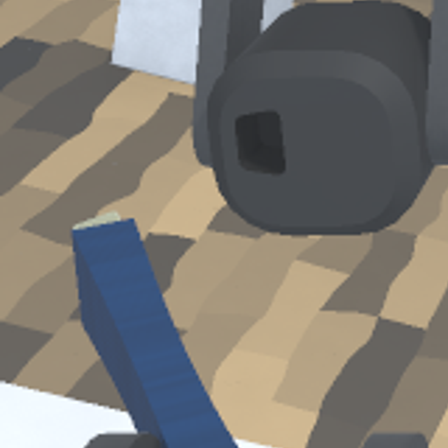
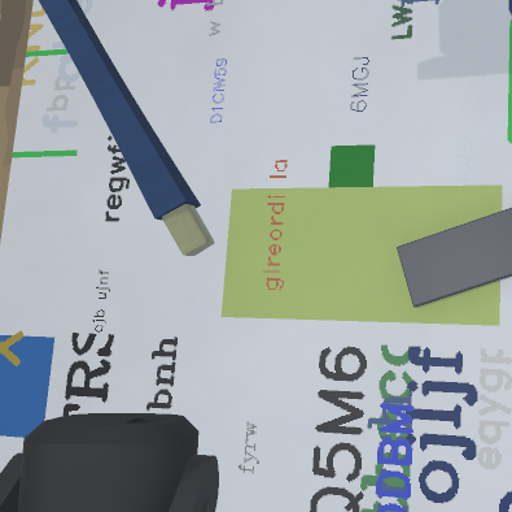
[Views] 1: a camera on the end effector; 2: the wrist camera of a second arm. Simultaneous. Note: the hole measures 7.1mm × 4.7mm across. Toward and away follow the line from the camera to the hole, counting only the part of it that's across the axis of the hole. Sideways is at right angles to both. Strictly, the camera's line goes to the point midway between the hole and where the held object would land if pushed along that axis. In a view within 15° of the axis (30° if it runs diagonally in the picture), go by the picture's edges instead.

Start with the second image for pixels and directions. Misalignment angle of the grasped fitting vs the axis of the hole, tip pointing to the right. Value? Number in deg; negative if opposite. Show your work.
Tip at (200, 249)
30 mm back along its center line: (99, 71)
If it were straight, that would be at (211, 48)
The difference has a component of 111.2 px to the left
At about 7.11 px/mm, that's 111.2 / 7.11 = 15.6 mm
Its rear end leans asin(15.6 / 30) = 31° that way, so its tip points to the right
Final answer: 31
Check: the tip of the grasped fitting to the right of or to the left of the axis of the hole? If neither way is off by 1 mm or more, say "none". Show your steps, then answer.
Tip at (200, 249), hole at (147, 420)
Gap along the axis ≈ 23.9 mm
Pushed straight in, it lands at (190, 421)
Its miss has a component of 43.0 px to the right
Scale that way ≈ 7.49 px/mm
Offset = 43.0 / 7.49 = 5.7 mm
Final answer: Right
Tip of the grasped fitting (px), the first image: (97, 247)
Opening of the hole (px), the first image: (259, 143)
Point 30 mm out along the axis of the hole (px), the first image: (139, 285)
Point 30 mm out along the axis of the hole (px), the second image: (161, 206)
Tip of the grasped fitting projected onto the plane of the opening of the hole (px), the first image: (199, 138)
